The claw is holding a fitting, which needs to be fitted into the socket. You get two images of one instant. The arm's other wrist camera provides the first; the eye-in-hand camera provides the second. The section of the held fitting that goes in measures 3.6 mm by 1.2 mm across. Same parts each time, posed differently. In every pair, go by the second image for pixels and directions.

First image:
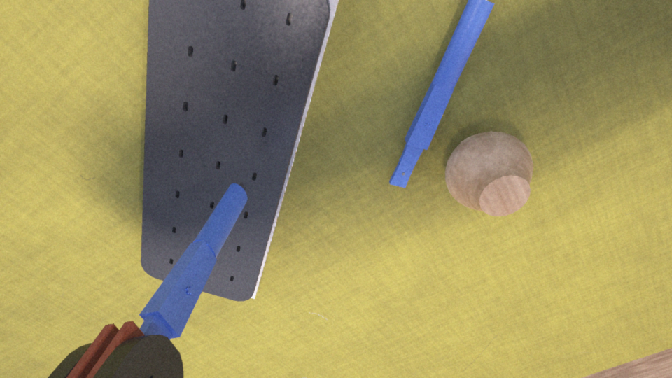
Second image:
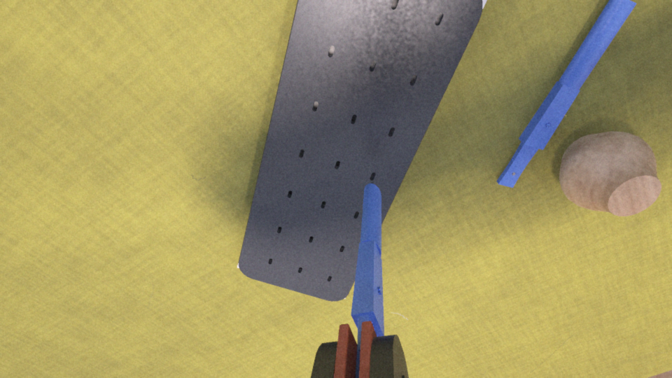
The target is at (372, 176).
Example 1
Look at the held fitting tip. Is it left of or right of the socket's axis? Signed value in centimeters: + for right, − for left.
0.02
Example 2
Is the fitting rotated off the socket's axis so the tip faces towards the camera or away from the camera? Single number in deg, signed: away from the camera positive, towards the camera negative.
0
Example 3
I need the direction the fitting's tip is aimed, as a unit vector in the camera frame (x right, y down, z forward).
[0.09, -0.53, 0.84]

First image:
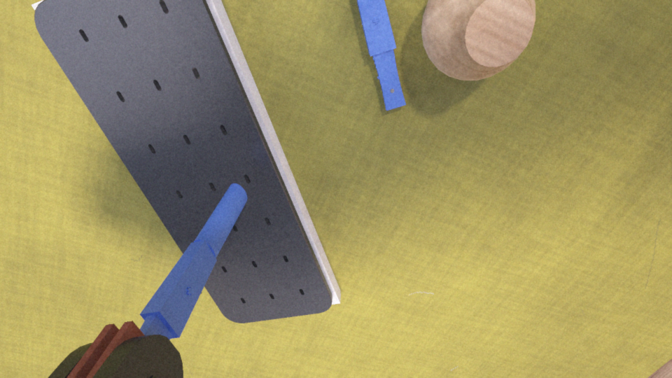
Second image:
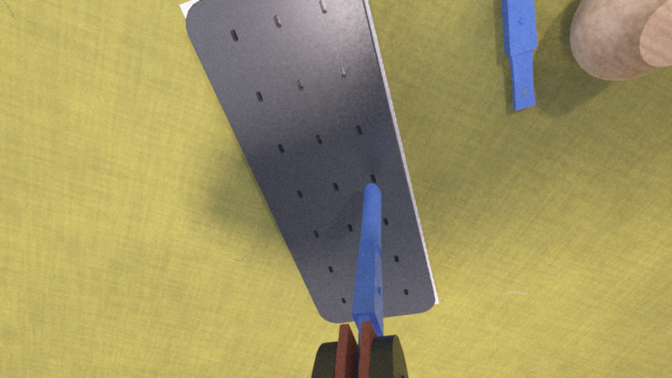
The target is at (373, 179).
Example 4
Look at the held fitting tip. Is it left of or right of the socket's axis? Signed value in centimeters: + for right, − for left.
0.00
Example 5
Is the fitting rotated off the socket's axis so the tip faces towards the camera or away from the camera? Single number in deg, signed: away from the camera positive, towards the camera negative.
0
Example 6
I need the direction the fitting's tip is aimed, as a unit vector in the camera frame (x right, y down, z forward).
[0.09, -0.53, 0.84]

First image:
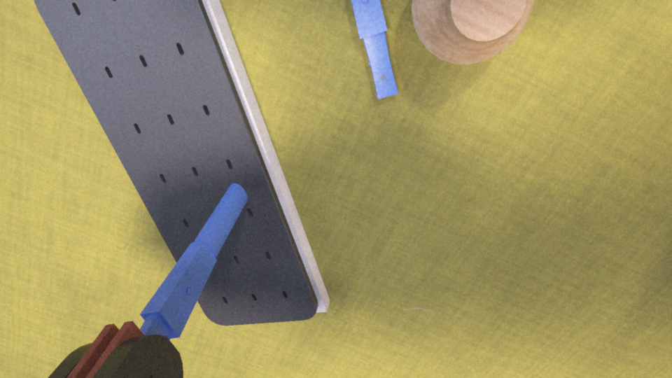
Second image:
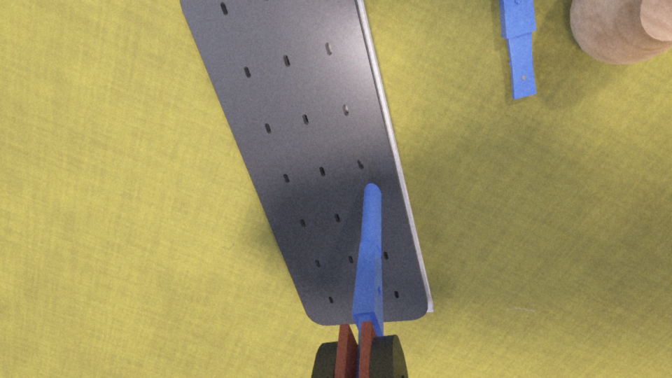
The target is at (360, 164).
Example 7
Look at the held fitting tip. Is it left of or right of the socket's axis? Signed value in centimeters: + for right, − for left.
0.70
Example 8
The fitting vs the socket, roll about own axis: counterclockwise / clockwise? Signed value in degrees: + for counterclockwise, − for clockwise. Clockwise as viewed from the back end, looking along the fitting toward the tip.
0
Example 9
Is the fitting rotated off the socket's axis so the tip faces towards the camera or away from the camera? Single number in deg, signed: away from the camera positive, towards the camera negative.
-3
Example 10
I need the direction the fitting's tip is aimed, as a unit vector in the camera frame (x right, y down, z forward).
[0.09, -0.53, 0.84]

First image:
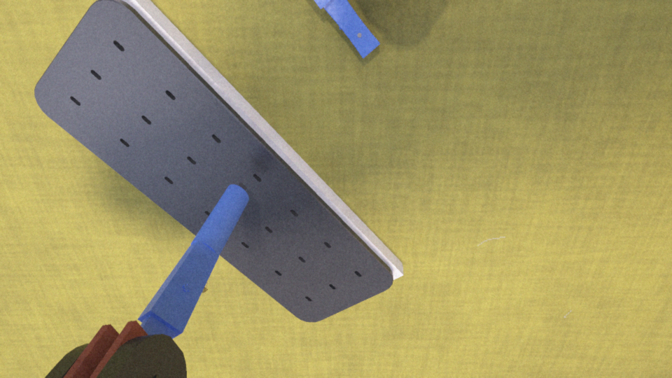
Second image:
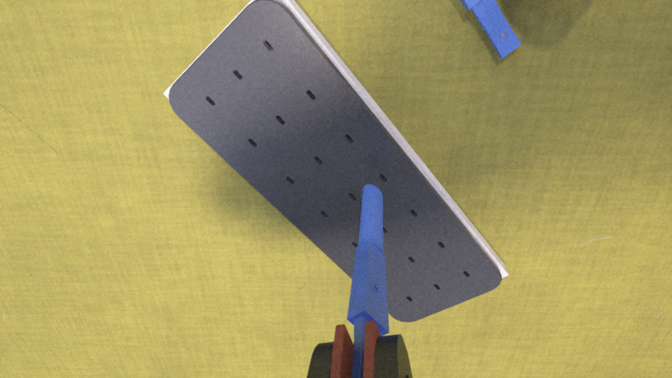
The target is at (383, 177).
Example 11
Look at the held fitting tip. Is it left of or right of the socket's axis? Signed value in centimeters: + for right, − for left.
-0.37
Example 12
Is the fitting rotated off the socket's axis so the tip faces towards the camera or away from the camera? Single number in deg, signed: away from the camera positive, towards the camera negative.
2
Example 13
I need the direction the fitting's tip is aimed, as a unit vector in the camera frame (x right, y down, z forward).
[0.09, -0.53, 0.84]

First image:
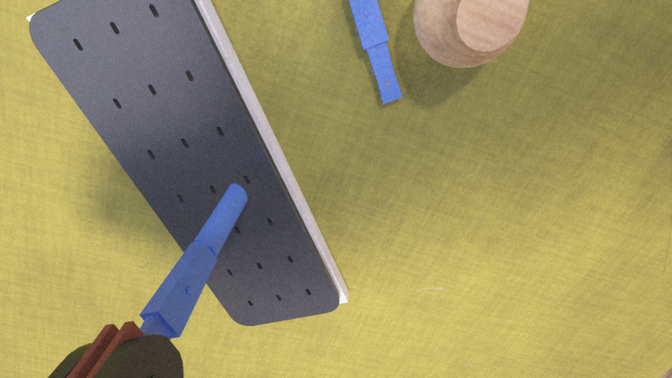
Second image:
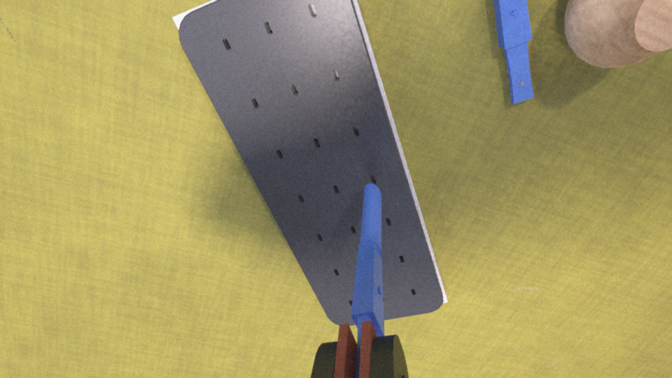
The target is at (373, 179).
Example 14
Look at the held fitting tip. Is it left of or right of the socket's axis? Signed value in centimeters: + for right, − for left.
0.00
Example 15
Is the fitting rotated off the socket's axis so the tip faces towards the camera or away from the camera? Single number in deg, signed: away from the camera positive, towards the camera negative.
0
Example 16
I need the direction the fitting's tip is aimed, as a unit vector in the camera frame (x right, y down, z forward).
[0.09, -0.53, 0.84]
